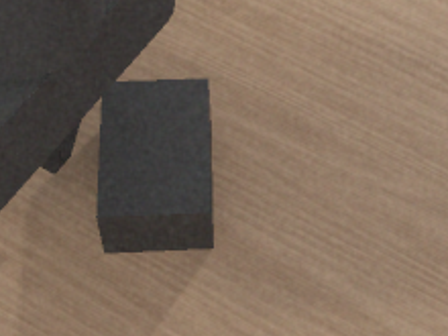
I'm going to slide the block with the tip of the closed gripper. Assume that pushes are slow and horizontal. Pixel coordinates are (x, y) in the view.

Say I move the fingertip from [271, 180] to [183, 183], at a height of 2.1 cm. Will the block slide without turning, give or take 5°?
No
